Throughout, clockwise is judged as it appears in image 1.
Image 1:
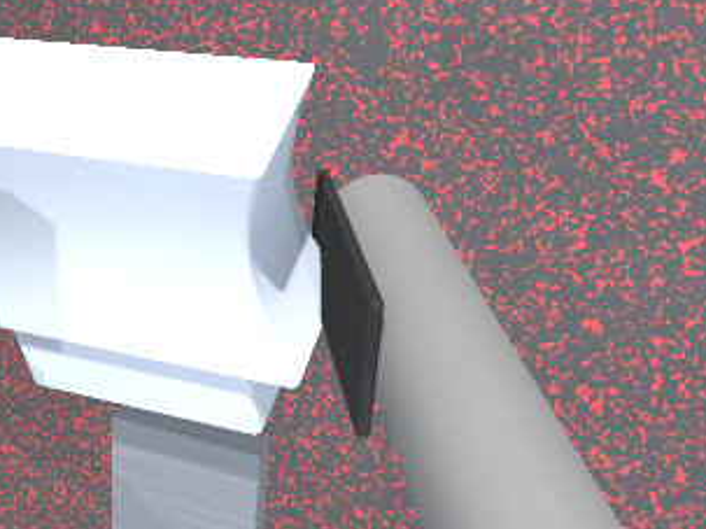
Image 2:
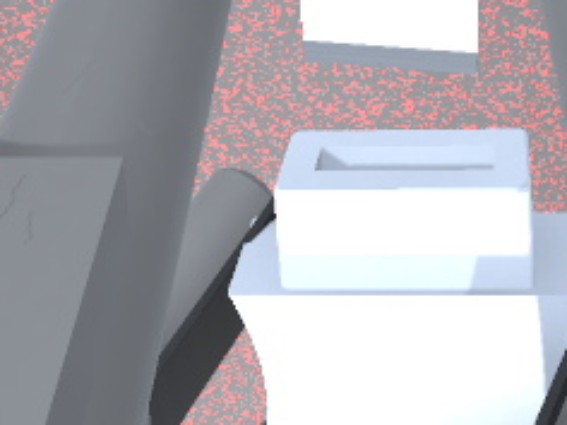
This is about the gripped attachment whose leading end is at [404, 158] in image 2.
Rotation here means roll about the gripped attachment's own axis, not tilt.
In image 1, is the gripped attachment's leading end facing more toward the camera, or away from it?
Away

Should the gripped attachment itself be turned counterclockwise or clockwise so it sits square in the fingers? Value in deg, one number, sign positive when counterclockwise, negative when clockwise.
23.1
